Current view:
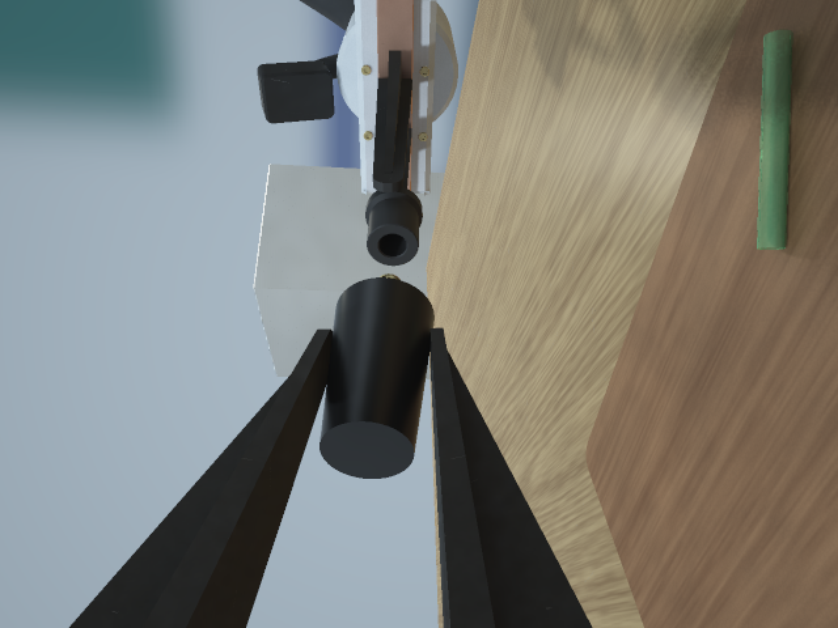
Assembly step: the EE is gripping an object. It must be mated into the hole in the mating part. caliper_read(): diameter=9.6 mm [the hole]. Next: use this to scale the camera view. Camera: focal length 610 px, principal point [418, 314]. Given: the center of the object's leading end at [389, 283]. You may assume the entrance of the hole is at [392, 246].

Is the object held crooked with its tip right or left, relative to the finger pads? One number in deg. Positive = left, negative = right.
-3
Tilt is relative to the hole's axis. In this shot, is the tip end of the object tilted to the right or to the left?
It's tilted to the right.
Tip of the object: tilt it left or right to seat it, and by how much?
Left by 3°
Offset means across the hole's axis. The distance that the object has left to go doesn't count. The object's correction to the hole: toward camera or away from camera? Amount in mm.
Away from camera, 5.1 mm.
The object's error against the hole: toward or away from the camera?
Toward
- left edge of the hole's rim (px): [378, 245]
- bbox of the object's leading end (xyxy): [377, 273, 401, 293]
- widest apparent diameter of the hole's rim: 28 px
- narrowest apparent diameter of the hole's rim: 23 px
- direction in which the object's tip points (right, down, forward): [0.05, -0.66, 0.75]
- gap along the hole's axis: 26.4 mm
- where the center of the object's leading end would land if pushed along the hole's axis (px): [391, 233]
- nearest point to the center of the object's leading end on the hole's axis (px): [390, 296]
